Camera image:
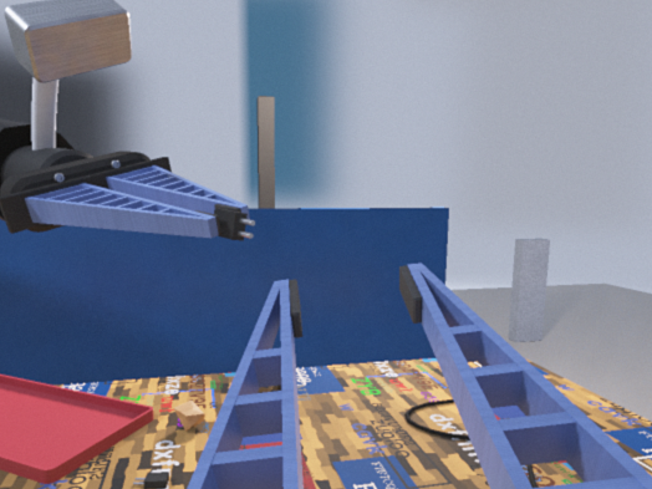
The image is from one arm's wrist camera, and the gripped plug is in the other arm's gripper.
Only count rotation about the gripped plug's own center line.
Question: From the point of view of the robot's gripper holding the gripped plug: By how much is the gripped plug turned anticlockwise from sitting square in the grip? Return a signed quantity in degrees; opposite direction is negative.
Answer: 22
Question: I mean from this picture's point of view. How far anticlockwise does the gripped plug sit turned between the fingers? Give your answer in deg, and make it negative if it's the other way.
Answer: -22
